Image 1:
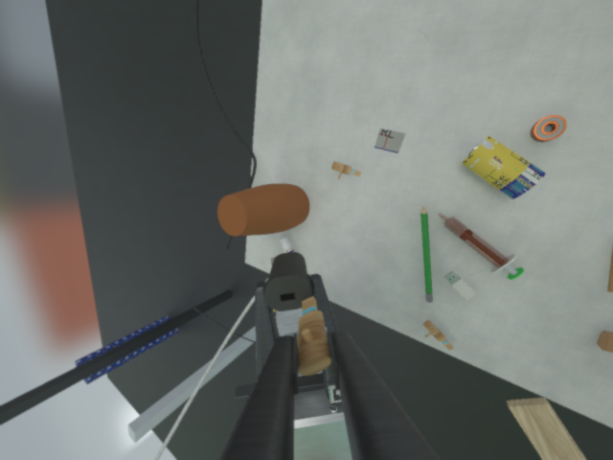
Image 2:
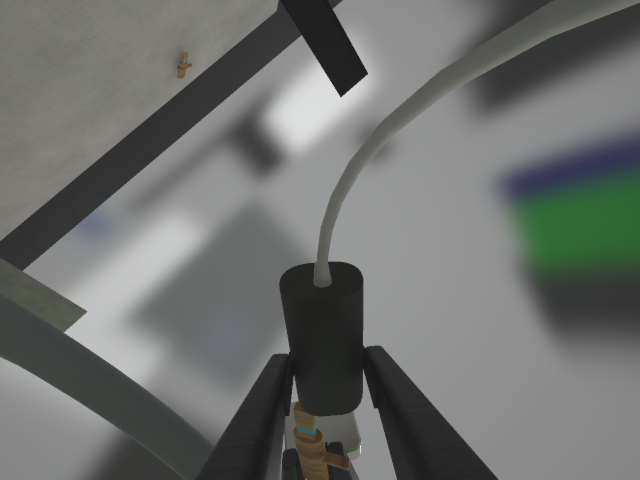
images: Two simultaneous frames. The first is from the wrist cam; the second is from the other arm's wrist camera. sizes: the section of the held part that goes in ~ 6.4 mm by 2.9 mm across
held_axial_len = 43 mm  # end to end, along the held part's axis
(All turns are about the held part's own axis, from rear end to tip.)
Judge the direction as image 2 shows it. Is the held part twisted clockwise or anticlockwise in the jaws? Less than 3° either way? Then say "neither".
clockwise

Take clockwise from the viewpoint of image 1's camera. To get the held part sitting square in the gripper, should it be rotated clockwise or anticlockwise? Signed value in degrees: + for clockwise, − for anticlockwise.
21

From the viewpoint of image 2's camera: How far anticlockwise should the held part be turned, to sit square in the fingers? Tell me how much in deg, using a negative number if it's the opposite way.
21

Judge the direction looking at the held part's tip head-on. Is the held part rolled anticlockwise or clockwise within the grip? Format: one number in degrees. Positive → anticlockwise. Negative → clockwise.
-21
